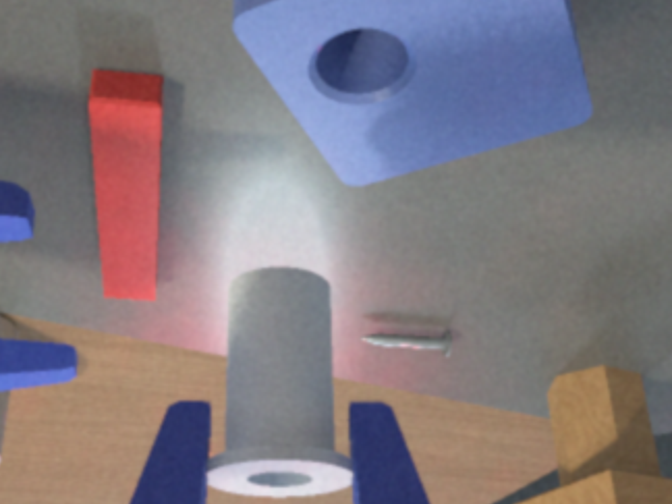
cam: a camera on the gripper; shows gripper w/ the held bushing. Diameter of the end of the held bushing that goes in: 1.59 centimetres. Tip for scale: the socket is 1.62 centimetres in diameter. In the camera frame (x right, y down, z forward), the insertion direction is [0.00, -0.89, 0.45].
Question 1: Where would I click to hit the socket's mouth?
(362, 68)

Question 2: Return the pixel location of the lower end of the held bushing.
(279, 289)

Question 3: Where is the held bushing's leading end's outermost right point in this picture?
(330, 288)

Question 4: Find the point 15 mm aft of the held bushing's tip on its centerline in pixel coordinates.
(279, 380)

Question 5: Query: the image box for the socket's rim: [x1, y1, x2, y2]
[315, 34, 408, 99]

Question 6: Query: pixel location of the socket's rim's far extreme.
(361, 99)

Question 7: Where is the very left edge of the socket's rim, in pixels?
(315, 70)

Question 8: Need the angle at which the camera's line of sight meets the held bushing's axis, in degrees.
64.3

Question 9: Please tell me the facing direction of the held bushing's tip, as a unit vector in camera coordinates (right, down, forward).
[0.00, -0.92, 0.40]

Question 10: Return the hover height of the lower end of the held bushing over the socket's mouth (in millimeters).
42

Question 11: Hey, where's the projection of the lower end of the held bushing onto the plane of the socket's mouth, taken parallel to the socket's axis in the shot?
(279, 80)

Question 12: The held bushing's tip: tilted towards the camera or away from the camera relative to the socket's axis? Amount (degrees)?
3.2° towards

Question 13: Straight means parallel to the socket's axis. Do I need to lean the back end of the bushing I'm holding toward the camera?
Yes.

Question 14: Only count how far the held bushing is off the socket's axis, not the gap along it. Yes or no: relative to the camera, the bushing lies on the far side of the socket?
Yes

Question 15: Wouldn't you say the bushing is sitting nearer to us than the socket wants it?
No

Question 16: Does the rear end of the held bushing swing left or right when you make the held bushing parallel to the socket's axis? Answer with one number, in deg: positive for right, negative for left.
0.2

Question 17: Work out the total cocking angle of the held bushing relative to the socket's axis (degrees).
3.2
